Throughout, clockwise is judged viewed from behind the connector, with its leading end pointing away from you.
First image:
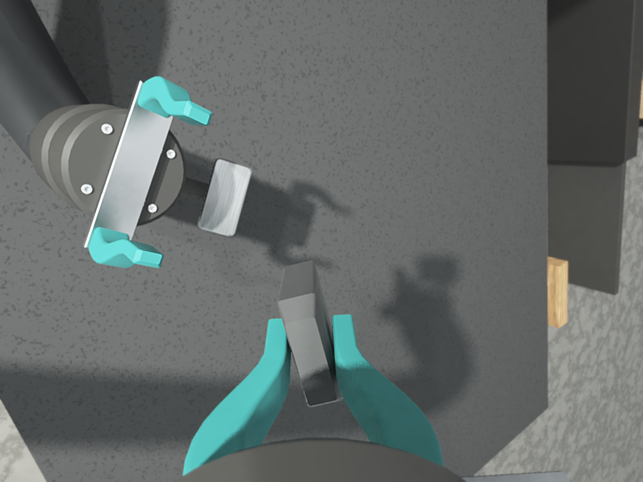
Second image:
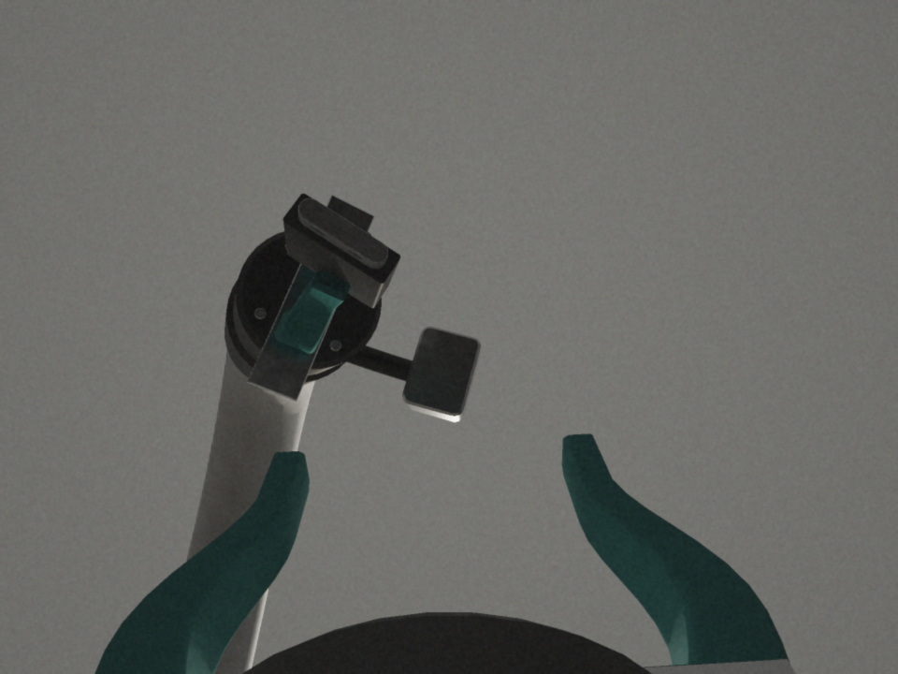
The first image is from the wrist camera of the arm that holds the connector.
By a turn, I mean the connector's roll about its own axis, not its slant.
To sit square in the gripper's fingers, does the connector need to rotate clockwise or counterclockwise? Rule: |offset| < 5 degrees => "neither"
clockwise
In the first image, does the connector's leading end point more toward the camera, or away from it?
away
